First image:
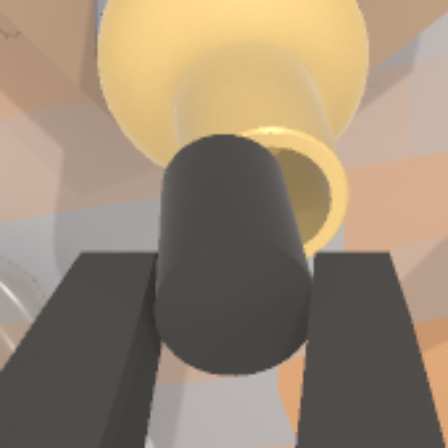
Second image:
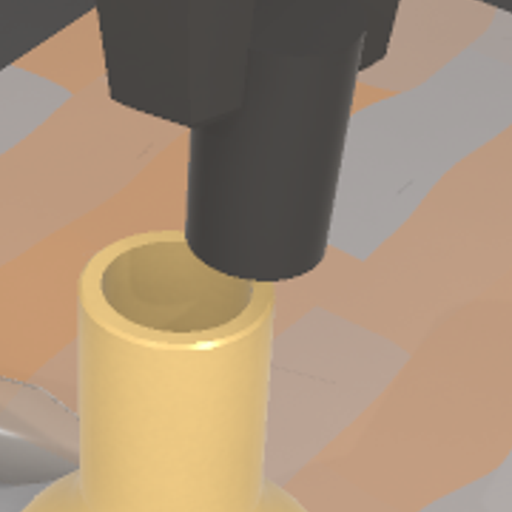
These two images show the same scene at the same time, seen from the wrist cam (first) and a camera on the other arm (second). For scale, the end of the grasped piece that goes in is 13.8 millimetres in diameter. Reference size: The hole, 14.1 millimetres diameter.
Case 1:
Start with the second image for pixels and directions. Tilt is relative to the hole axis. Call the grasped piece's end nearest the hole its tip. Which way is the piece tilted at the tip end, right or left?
Left

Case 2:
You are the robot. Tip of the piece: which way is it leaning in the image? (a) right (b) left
b

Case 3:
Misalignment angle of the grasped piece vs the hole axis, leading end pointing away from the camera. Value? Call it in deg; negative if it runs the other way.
-1

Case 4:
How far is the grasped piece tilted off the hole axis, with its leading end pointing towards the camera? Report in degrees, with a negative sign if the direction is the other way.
1

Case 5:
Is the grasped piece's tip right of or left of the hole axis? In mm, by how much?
Right, 7 mm

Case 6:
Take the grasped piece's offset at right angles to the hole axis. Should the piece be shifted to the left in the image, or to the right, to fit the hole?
It should be shifted to the left.

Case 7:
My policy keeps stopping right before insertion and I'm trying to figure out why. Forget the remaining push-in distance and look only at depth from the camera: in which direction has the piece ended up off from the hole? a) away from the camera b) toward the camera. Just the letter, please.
a
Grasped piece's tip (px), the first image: (224, 190)
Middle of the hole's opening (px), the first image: (269, 203)
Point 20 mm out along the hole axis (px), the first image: (292, 303)
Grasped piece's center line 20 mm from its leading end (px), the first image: (234, 291)
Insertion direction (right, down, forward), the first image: [-0.20, -0.55, 0.81]
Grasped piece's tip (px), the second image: (255, 239)
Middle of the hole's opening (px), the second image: (177, 285)
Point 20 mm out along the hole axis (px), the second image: (183, 97)
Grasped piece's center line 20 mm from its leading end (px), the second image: (278, 44)
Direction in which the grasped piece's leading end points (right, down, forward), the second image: [-0.14, 0.70, 0.70]
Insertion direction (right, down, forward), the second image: [-0.10, 0.69, 0.72]
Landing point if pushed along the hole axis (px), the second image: (253, 284)
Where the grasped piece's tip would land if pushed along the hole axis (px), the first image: (220, 167)

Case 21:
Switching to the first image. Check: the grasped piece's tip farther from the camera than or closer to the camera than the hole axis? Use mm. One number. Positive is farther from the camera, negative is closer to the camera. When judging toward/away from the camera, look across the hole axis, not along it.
-6

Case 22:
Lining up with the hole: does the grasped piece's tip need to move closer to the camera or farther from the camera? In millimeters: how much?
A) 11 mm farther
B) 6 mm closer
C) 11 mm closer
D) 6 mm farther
D
